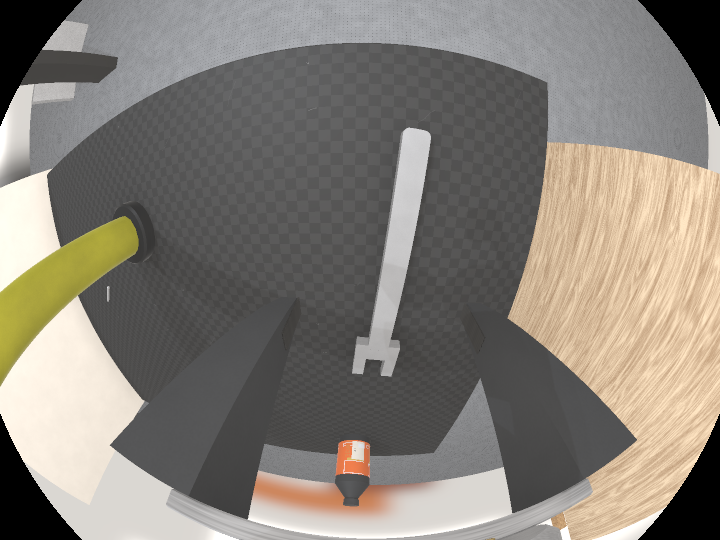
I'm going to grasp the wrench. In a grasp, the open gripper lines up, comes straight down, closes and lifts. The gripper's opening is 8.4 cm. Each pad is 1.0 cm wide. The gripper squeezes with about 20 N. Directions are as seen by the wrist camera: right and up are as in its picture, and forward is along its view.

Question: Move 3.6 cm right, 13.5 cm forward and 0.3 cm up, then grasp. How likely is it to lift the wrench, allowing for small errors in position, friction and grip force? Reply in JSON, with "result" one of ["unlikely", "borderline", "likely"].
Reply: {"result": "likely"}

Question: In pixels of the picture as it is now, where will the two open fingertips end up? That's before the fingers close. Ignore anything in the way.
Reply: [365, 284] and [441, 287]

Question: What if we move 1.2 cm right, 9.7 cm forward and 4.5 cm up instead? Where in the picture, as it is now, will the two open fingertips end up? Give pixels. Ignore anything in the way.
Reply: [340, 240] and [431, 244]

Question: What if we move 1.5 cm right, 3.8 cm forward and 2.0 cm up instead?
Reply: [336, 266] and [460, 270]

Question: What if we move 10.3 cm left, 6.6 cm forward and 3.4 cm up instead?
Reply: [209, 251] and [296, 252]

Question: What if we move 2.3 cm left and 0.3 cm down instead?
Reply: [259, 309] and [419, 317]

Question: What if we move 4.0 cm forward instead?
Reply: [314, 296] and [438, 300]

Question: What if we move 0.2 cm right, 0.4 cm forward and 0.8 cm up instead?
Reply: [306, 289] and [463, 294]

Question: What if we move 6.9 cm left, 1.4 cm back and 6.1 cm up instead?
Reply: [183, 194] and [326, 182]

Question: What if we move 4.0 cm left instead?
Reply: [232, 302] and [387, 312]
